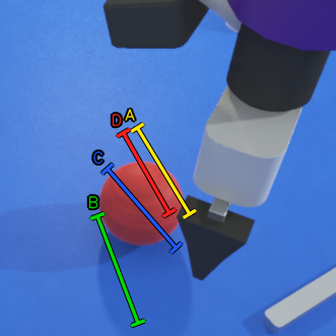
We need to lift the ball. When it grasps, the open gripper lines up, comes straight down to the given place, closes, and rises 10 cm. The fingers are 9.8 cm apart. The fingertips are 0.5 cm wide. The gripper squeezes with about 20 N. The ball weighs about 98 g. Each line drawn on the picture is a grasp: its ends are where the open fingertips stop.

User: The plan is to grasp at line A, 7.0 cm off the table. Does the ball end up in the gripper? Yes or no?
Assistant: No
